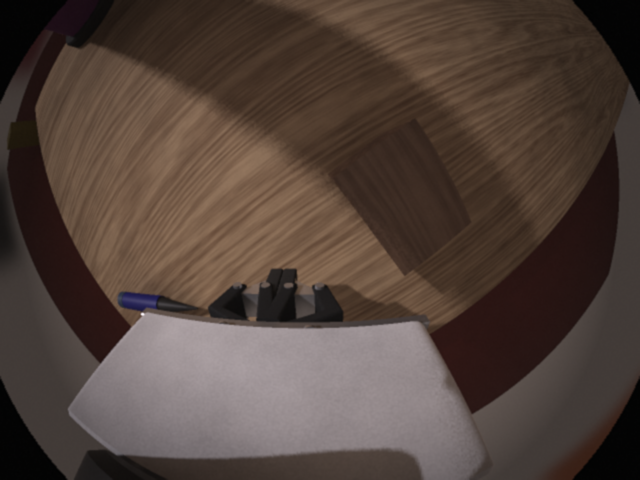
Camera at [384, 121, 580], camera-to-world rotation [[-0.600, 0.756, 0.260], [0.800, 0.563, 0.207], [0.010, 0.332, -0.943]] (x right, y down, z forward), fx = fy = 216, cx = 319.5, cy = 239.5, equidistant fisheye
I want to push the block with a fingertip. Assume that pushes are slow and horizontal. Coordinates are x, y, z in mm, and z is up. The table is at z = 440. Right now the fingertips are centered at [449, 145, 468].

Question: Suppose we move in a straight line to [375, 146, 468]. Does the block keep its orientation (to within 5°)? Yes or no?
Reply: No

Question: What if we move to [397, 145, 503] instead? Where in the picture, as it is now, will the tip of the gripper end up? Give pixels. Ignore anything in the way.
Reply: [347, 233]

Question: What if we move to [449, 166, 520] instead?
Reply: [311, 366]
